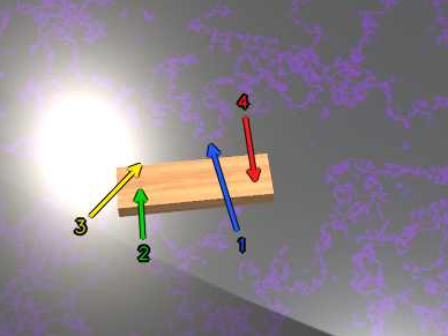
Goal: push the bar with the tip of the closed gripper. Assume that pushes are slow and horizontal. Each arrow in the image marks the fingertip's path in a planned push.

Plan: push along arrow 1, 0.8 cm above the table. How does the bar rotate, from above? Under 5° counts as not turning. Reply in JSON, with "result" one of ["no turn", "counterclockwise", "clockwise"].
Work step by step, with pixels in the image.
The push goes from (236, 229) to (211, 145).
In the image, it goes mostly up.
The center of mass is at (194, 184).
The push's line passes right of the center of mass.
Pushing up, right of the center of mass, turns it counterclockwise.
Answer: {"result": "counterclockwise"}
